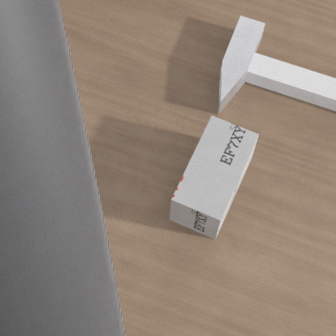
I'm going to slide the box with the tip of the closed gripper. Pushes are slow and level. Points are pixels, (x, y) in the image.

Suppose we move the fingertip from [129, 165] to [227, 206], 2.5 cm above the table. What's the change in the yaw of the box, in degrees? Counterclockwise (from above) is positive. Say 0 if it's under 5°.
53
